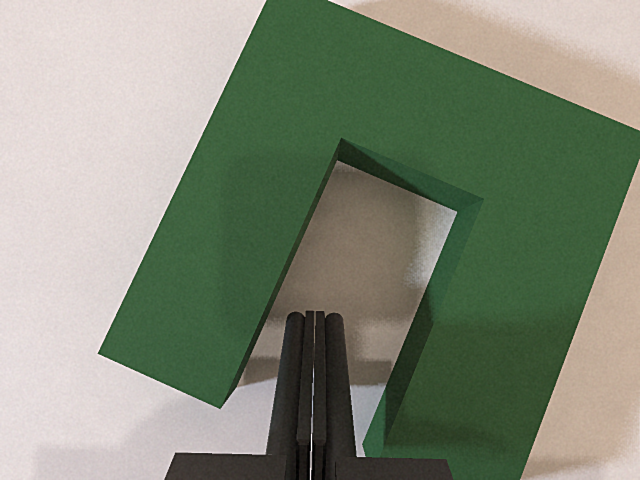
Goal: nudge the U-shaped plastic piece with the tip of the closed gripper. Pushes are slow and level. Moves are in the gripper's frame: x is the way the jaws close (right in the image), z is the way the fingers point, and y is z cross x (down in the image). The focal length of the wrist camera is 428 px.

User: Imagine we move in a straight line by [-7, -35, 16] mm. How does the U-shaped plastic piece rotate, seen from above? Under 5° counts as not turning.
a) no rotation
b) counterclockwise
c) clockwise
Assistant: c

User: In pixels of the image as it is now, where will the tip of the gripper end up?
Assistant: [287, 189]

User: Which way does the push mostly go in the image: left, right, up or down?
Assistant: up
